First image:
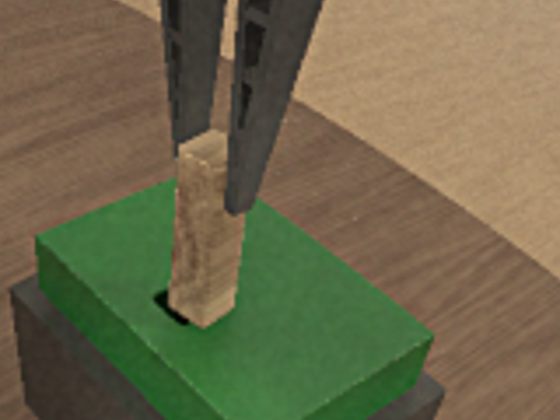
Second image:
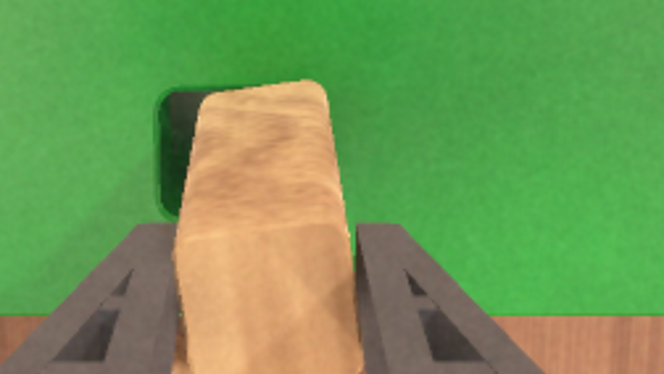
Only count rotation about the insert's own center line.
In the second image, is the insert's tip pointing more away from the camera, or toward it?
Away
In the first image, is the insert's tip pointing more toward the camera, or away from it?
Away
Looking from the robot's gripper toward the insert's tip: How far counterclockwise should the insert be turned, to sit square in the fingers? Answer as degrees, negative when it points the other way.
-8.1
